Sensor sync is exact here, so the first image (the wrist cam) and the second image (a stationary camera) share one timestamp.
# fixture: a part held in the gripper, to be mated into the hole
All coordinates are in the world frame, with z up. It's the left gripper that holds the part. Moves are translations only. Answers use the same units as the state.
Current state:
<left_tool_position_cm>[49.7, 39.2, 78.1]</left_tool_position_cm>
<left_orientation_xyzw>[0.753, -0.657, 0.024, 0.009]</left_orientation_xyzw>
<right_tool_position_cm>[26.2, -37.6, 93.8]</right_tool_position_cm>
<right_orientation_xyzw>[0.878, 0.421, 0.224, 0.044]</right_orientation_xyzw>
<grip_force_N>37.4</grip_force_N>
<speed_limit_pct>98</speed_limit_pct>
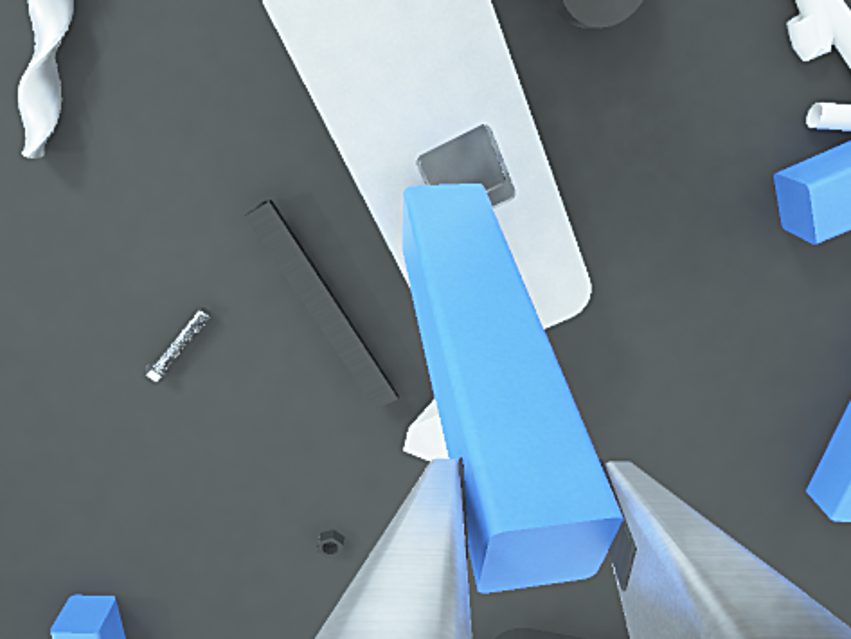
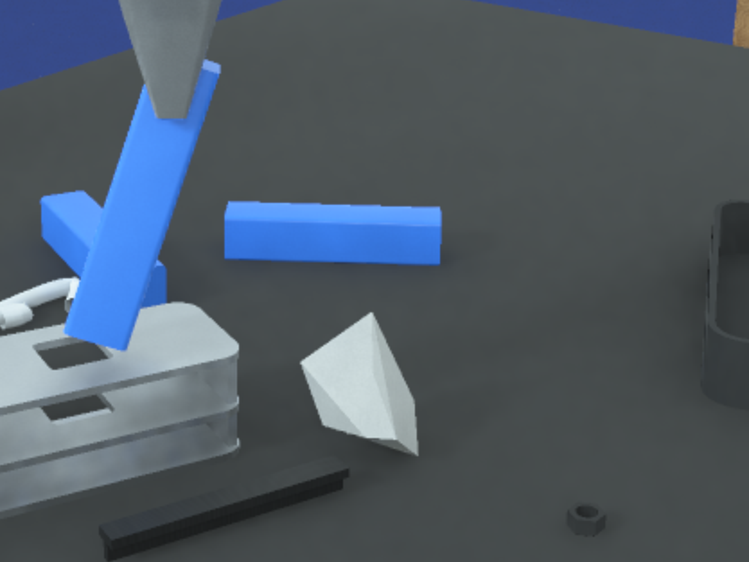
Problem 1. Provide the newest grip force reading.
37.4 N

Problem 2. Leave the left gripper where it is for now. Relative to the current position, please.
[0.0, 0.0, 0.0]
